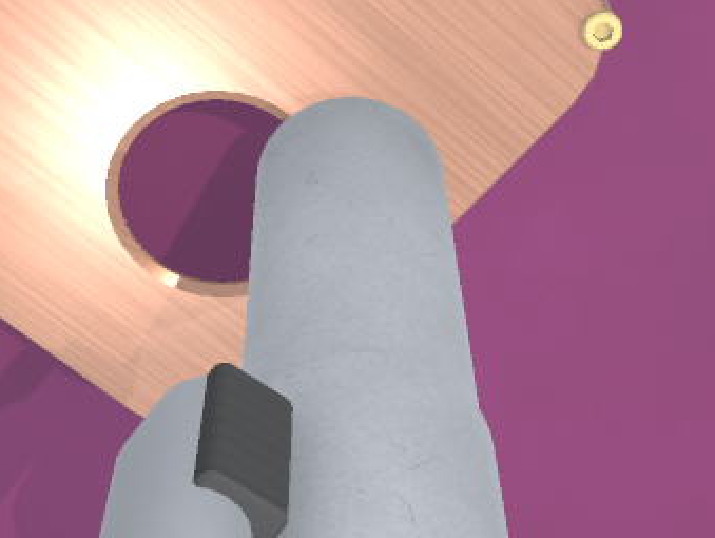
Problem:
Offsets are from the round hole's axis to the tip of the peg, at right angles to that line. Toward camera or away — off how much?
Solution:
6 mm toward the camera.

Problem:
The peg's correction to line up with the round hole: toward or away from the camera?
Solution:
Away

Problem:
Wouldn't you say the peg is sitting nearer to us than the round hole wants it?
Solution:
Yes

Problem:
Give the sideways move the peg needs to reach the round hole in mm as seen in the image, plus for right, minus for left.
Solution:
-20 mm

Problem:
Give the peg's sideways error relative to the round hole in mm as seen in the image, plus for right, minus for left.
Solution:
+20 mm

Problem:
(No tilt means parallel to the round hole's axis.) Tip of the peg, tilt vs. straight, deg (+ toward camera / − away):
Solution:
2°

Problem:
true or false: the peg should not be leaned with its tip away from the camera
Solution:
false
